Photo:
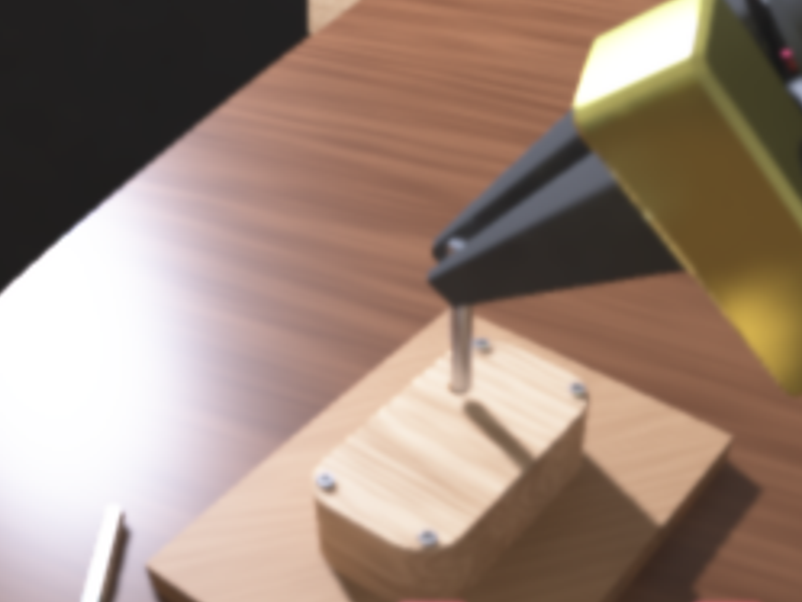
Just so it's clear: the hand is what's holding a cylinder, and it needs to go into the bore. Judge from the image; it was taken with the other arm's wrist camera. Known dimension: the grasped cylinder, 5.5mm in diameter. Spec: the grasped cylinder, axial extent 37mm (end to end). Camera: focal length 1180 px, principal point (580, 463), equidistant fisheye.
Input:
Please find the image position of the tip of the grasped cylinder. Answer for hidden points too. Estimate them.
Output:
(462, 386)
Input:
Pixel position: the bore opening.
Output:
(460, 386)
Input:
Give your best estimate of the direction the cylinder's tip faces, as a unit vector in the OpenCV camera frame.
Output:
[-0.04, 0.84, 0.53]
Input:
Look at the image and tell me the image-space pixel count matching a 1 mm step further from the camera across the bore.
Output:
2.7
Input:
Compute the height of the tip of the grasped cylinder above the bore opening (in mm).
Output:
3.3 mm
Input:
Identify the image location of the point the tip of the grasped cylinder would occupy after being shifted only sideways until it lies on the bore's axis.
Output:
(460, 375)
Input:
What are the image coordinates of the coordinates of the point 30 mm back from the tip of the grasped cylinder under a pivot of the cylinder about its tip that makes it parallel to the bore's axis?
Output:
(465, 284)
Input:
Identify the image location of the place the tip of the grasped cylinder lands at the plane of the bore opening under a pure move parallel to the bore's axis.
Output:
(462, 396)
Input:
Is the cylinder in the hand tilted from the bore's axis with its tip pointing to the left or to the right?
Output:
right
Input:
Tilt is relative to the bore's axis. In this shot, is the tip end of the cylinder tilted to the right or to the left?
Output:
It's tilted to the right.
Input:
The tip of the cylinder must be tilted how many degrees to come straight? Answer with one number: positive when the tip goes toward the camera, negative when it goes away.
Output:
-12°
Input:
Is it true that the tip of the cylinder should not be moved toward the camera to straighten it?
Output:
Yes
